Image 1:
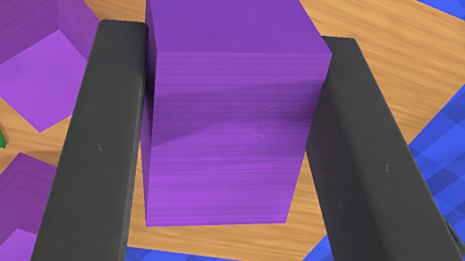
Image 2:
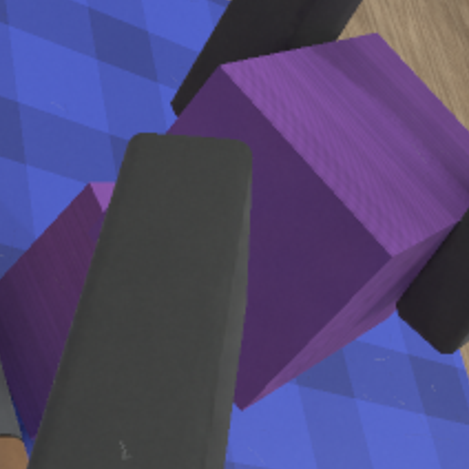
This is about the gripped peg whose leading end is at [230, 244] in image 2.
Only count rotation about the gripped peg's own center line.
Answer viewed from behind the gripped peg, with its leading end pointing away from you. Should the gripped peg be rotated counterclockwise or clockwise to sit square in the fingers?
clockwise
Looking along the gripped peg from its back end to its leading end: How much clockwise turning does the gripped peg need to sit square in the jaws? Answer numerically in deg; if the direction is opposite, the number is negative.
+7
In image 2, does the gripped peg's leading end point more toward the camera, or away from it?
toward
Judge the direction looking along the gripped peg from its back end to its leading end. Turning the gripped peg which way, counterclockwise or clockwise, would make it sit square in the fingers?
clockwise
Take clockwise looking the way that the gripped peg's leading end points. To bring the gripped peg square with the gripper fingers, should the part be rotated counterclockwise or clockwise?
clockwise
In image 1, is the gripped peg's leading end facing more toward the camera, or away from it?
away
